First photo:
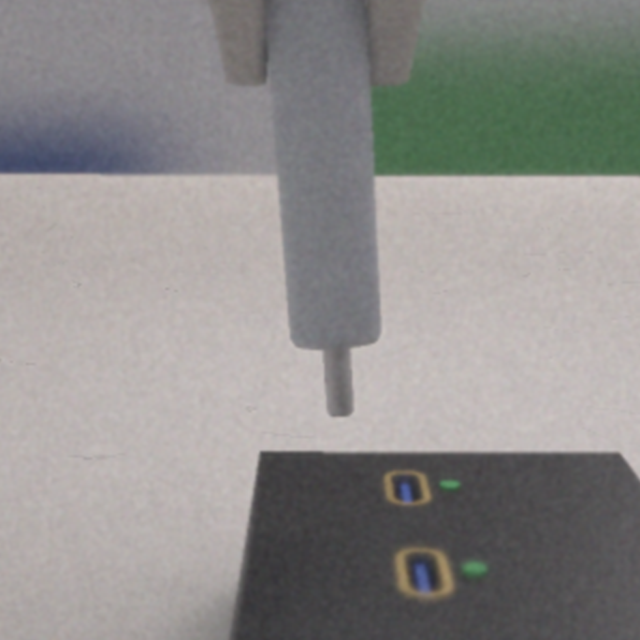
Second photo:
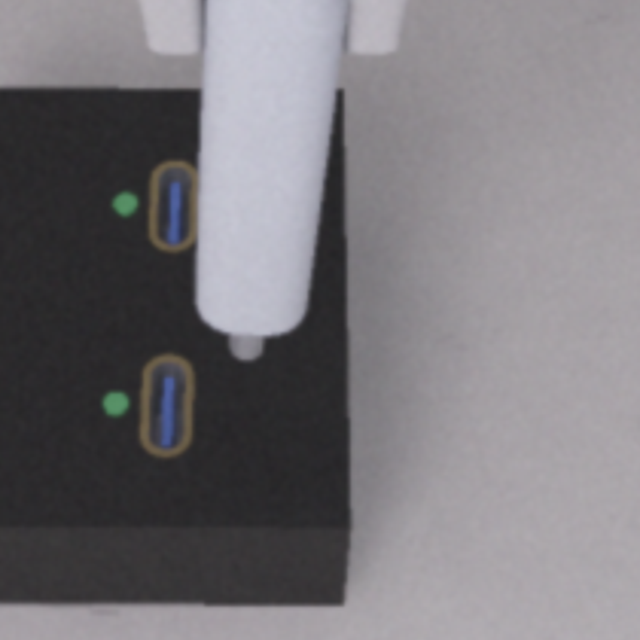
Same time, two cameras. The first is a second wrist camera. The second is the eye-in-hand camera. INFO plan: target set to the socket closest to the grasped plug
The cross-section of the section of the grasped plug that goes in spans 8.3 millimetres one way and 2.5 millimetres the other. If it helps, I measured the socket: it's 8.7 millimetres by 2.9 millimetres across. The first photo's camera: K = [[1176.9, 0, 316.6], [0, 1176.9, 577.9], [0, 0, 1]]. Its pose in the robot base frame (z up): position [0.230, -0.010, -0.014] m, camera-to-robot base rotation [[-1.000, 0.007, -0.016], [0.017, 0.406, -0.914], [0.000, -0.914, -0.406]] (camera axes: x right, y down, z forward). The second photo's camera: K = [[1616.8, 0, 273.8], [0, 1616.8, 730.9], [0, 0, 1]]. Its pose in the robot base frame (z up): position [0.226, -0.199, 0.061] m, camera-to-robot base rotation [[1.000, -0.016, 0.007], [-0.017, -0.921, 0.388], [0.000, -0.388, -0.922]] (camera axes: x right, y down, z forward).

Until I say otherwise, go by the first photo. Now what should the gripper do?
Swing the grasped plug's top 4 degrees right, pivoting on its tip. Shift the grasped plug 6.7 mm right and 2.4 mm farther from the camera. Then push it straight in.
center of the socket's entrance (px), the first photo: (406, 487)
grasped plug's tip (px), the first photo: (340, 405)
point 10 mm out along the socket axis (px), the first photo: (410, 389)
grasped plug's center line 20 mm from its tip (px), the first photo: (326, 185)
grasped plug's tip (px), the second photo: (246, 318)
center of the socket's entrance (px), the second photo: (167, 405)
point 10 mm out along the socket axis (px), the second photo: (159, 332)
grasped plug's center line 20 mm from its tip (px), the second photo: (262, 134)
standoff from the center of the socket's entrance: 9.0 mm
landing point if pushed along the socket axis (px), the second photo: (248, 385)
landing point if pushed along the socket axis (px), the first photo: (339, 494)
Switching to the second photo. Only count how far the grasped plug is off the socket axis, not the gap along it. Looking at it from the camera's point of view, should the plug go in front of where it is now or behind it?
front
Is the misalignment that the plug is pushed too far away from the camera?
Yes
